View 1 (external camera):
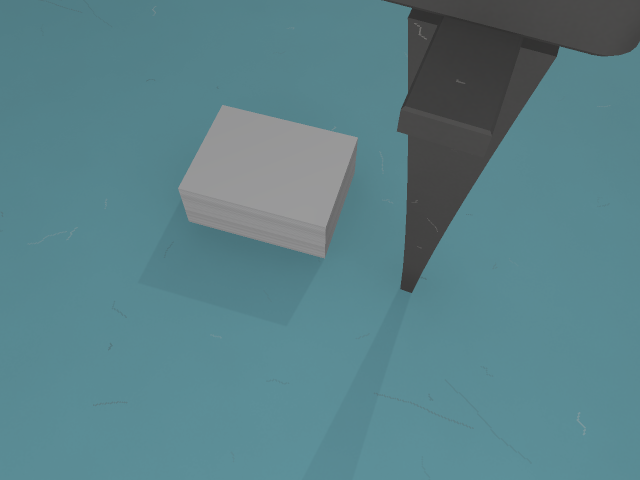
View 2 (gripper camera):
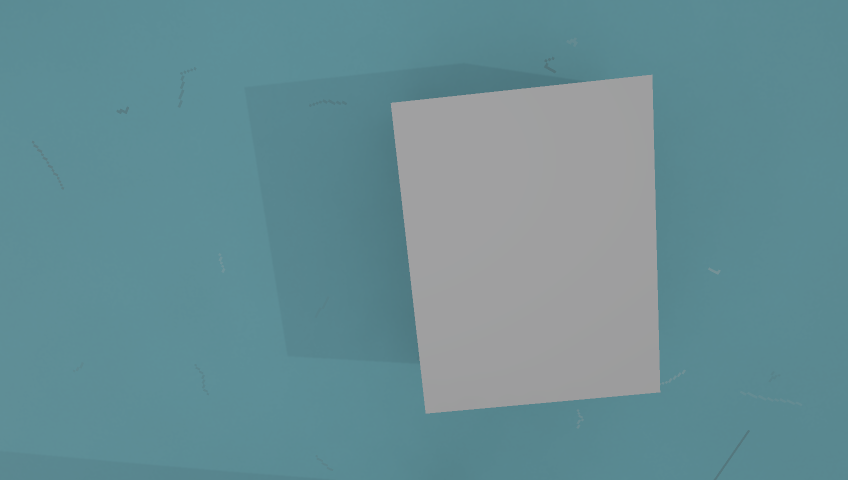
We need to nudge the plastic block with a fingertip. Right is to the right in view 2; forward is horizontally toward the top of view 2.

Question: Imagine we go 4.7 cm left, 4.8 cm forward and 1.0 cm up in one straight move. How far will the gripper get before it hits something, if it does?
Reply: All the way
